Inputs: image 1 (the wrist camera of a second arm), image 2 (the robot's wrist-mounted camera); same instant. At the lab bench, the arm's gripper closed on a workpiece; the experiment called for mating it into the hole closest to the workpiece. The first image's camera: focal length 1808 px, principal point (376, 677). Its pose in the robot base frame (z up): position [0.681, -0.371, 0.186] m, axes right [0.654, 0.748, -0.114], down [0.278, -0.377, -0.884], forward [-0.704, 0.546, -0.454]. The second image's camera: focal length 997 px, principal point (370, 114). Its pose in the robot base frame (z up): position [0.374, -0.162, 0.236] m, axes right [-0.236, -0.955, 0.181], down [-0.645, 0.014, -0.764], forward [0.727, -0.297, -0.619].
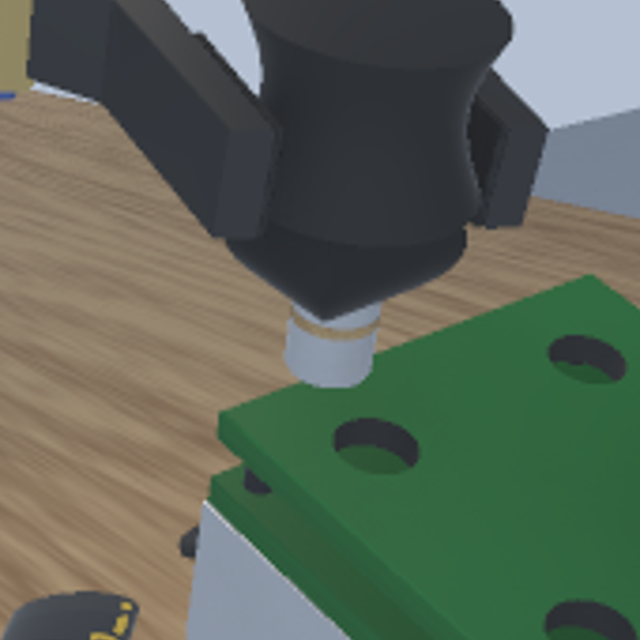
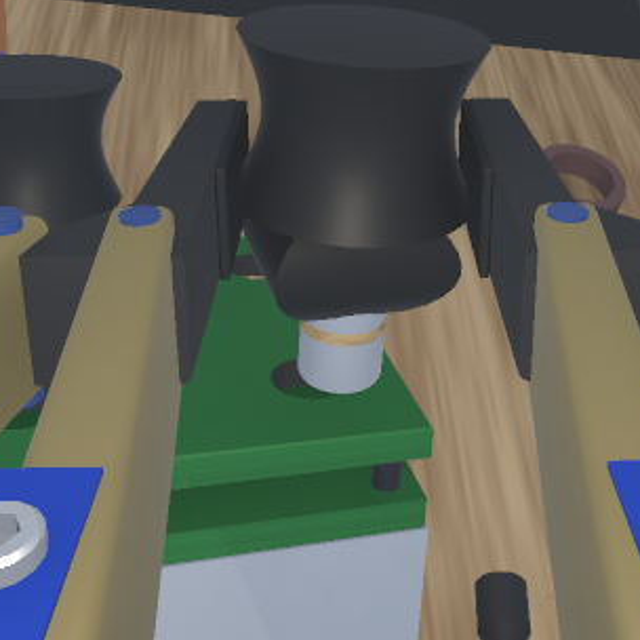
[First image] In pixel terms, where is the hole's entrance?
(376, 445)
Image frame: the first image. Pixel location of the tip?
(327, 364)
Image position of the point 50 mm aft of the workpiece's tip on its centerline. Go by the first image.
(371, 54)
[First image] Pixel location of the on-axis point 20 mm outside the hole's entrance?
(399, 340)
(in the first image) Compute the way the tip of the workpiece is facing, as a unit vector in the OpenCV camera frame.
[-0.14, 0.73, 0.67]
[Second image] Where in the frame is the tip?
(339, 370)
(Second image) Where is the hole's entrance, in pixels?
(310, 377)
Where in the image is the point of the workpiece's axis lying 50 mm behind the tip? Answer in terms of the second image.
(361, 76)
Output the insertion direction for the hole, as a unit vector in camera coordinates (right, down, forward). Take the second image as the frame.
[-0.07, 0.96, 0.26]
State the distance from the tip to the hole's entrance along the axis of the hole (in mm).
8.1 mm
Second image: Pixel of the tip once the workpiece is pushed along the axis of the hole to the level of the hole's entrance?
(336, 414)
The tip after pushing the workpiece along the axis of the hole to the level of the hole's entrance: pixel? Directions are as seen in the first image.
(320, 406)
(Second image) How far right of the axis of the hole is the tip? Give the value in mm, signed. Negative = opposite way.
4.8
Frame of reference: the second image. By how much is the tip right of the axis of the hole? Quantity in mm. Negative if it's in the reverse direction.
4.8
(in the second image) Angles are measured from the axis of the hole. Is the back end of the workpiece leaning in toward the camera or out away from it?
toward
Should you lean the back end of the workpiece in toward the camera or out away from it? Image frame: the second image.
away
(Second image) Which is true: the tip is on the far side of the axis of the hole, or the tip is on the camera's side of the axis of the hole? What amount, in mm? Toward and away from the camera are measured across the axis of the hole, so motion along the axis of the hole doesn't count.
camera's side, 11.2 mm
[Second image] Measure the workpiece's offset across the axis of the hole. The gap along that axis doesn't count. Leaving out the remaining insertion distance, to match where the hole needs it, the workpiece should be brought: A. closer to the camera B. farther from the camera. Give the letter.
B
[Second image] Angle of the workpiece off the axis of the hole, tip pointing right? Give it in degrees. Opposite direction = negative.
0
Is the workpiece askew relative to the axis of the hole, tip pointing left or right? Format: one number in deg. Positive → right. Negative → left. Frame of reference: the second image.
0
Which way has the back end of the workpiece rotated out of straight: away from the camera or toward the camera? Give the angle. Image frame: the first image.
Away from the camera, 3°
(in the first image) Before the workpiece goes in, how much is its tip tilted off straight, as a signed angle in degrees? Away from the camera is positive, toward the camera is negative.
-3°
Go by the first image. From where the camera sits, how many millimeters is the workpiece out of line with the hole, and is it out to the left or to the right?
9.9 mm, to the left
